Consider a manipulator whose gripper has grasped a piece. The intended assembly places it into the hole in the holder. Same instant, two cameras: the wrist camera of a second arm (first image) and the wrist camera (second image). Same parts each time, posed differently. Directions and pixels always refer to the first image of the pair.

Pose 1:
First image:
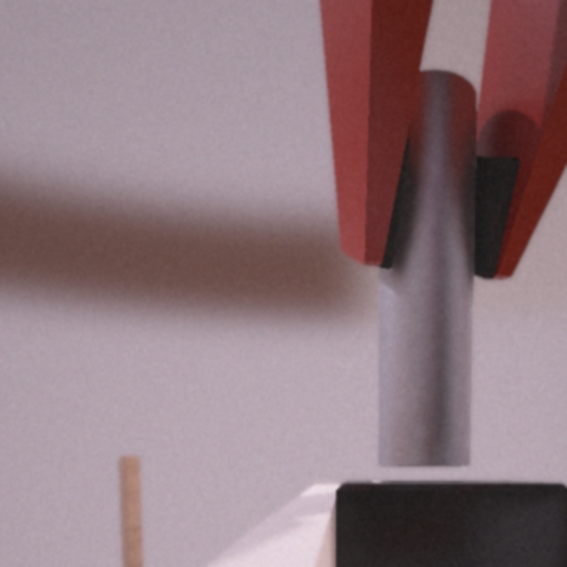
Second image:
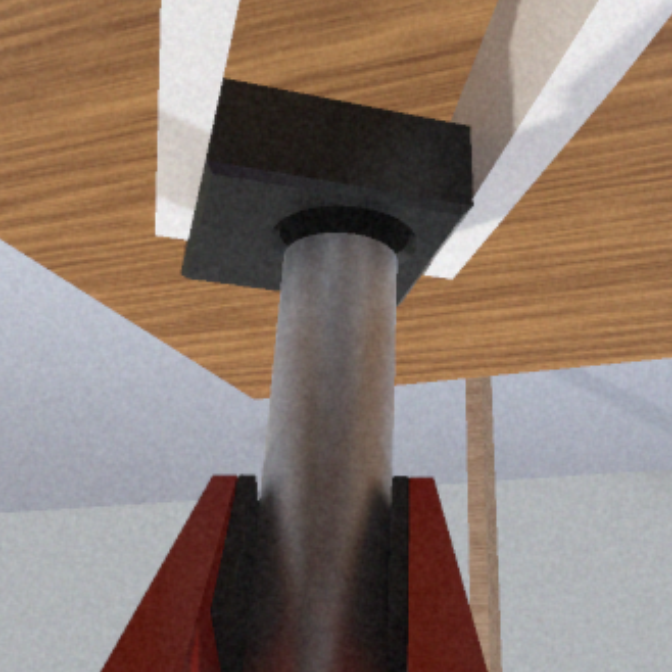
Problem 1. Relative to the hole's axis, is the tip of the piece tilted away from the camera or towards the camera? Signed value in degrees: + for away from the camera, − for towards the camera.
0
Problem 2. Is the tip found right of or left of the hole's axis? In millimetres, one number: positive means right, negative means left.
0.4
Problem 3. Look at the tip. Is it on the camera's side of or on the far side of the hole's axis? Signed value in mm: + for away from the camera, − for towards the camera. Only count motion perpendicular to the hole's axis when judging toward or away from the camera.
0.3
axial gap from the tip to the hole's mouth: 3.1 mm

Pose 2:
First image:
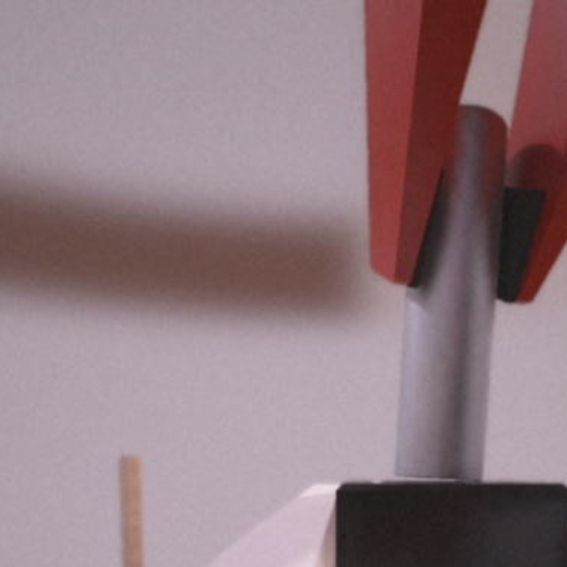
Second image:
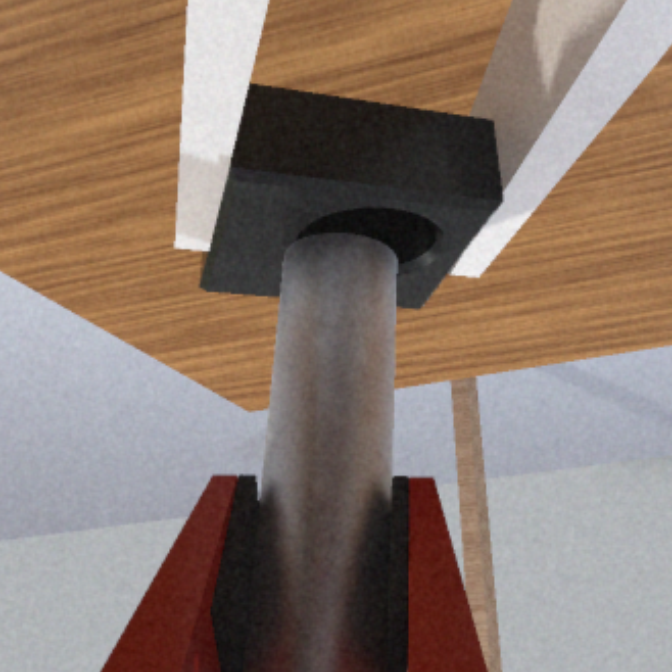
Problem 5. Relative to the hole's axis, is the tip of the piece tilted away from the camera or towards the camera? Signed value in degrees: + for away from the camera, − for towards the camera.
-2
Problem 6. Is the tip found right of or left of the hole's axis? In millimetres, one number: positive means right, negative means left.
3.3
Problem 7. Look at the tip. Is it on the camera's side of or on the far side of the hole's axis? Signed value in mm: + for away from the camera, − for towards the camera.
5.0
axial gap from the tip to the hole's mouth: 0.7 mm

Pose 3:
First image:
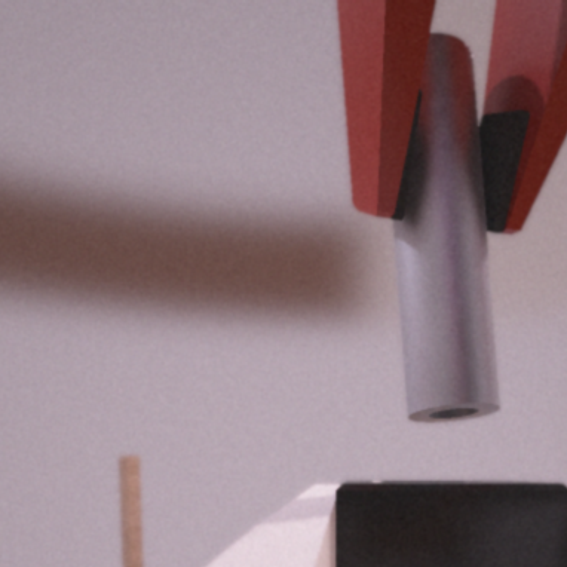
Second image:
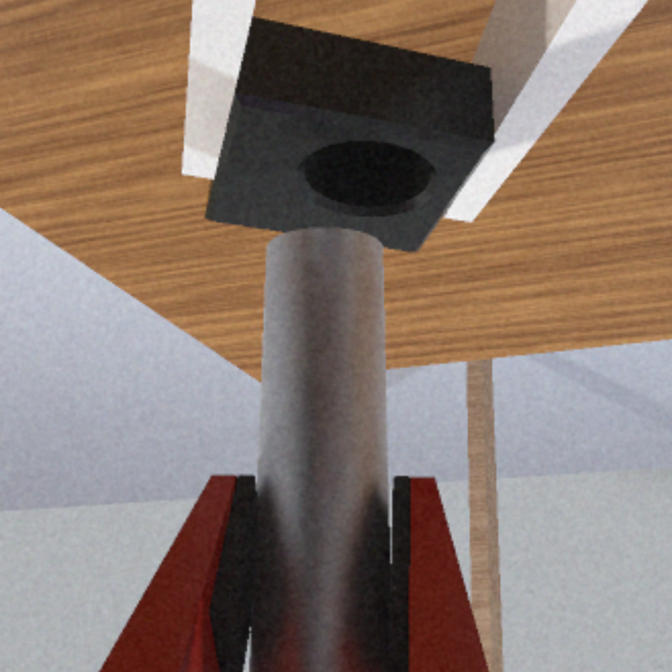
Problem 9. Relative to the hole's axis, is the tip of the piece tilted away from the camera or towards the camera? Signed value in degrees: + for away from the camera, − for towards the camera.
-5
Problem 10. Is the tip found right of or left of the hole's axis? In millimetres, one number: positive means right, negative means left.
6.2
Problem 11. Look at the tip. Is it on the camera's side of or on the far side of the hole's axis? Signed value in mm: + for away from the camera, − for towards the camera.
1.5
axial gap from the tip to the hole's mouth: 13.7 mm
